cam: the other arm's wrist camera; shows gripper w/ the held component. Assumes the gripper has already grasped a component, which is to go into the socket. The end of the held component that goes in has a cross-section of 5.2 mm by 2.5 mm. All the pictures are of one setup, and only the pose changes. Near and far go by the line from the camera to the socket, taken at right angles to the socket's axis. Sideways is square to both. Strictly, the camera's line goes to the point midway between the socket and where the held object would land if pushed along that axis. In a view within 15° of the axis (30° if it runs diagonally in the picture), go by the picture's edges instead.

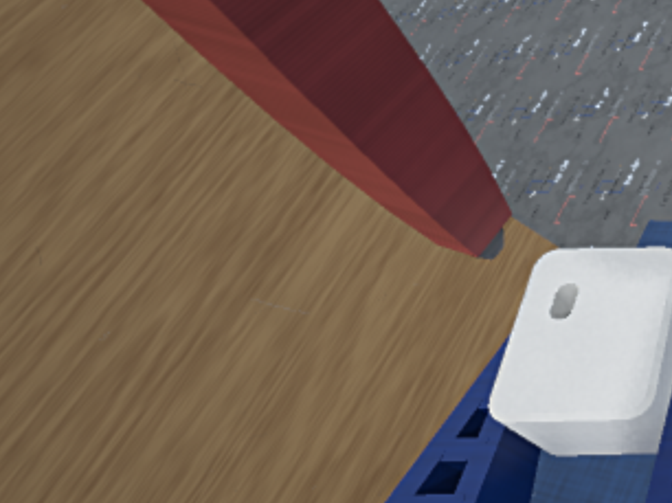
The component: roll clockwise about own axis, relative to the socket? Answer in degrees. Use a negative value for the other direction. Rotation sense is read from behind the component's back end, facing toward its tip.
18
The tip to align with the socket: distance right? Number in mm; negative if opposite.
1.9
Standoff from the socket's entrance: 13.9 mm

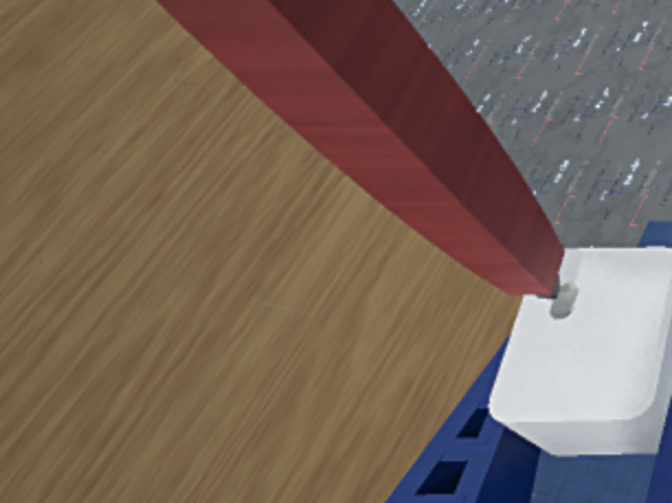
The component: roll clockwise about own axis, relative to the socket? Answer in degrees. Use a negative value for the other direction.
0
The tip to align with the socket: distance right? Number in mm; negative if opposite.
0.0
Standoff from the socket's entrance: 2.9 mm

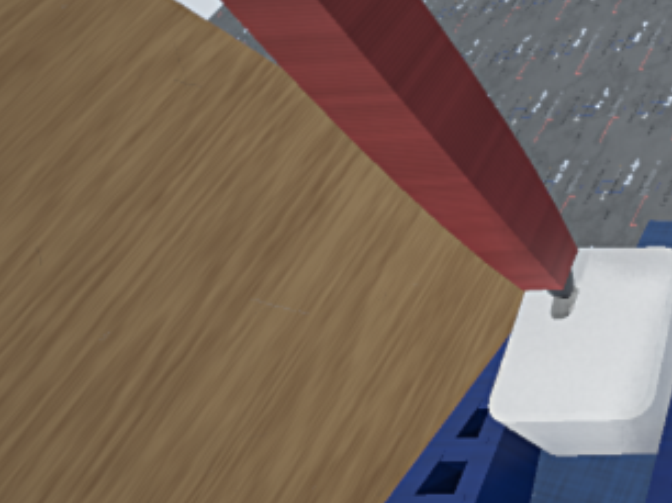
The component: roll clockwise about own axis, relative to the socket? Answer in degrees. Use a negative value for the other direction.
1
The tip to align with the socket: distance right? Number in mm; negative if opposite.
-1.3
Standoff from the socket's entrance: 1.2 mm

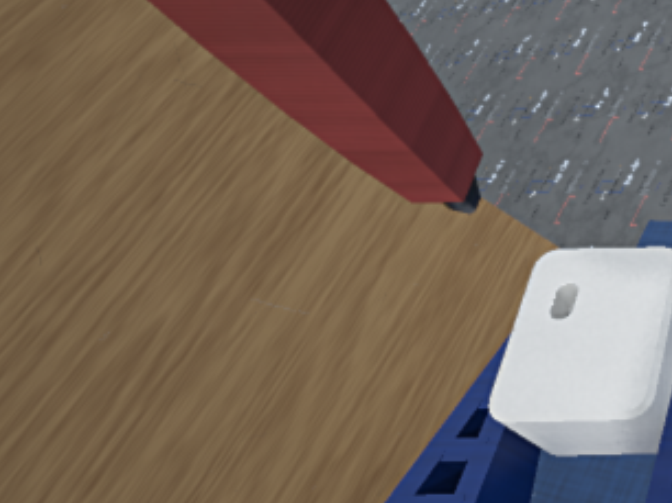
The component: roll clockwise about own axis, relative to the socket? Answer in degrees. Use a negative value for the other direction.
0
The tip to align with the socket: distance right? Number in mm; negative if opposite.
0.1
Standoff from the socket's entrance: 23.8 mm

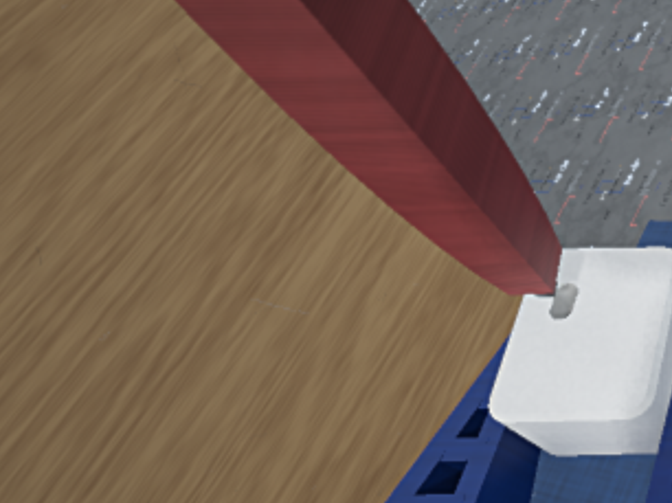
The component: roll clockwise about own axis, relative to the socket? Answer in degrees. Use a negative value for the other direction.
-4
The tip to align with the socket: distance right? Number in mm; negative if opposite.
0.1
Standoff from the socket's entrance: 3.8 mm

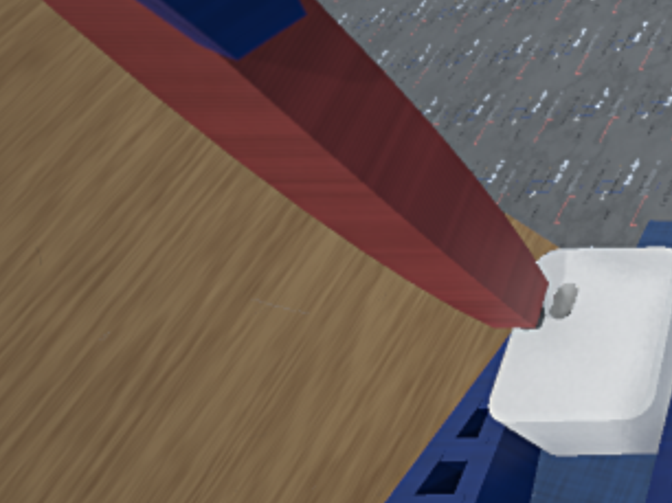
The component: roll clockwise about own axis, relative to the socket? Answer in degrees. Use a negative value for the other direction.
1
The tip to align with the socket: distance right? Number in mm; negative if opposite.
4.1
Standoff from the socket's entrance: 0.2 mm

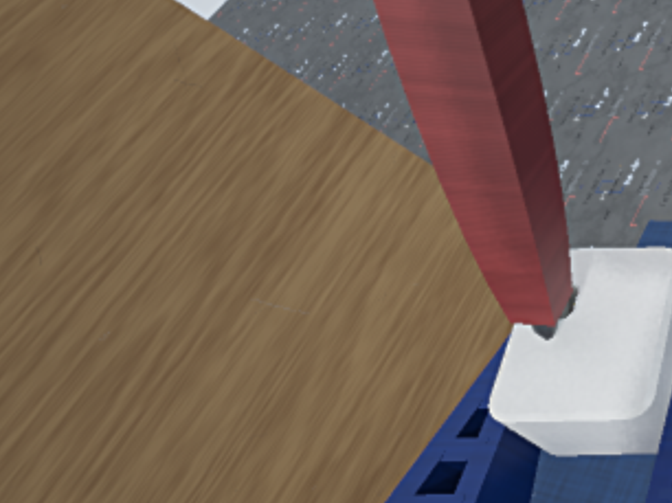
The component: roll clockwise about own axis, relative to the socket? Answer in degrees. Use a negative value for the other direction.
-1
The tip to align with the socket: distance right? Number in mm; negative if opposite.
4.2
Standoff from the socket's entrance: 1.2 mm

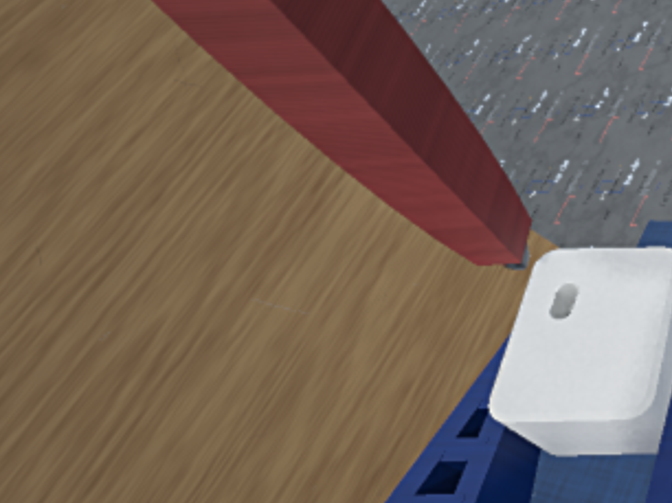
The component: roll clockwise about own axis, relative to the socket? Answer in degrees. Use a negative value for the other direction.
-4
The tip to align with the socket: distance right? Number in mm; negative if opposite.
0.4
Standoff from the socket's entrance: 6.7 mm
